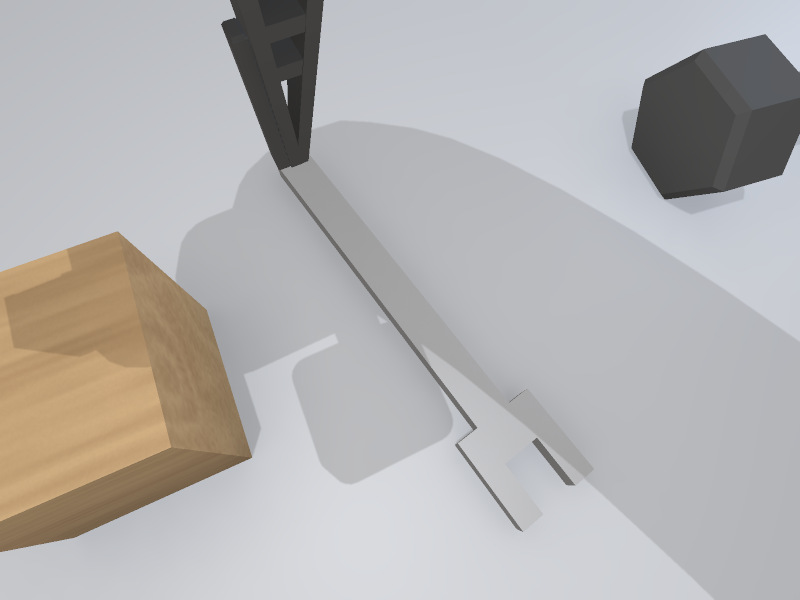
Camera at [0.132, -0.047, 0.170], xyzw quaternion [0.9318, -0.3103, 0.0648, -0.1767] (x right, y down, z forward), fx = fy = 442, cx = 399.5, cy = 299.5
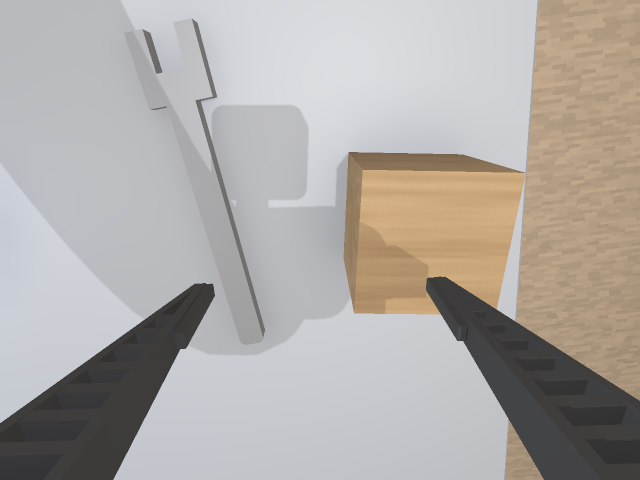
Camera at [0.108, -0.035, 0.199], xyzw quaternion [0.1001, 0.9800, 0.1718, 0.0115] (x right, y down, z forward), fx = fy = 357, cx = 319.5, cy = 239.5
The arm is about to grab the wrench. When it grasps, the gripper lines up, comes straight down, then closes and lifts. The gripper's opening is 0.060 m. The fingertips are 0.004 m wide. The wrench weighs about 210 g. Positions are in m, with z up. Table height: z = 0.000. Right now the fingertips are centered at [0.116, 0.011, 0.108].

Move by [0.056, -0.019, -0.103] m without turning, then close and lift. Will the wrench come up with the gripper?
Yes.

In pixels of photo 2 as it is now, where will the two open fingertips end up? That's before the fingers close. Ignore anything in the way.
[156, 190] and [265, 187]

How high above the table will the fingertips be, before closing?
0.004 m

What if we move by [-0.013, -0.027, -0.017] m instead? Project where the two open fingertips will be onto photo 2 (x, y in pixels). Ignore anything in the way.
[245, 174] and [444, 169]

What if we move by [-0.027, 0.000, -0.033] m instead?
[309, 233] and [472, 229]

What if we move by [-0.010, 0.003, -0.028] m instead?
[265, 254] and [432, 249]

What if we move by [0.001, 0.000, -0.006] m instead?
[216, 279] and [416, 274]

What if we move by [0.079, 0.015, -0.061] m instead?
[96, 286] and [224, 283]

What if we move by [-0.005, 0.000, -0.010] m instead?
[237, 271] and [430, 266]

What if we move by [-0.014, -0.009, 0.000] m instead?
[254, 249] and [473, 243]

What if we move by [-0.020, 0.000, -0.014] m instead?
[287, 256] and [475, 251]
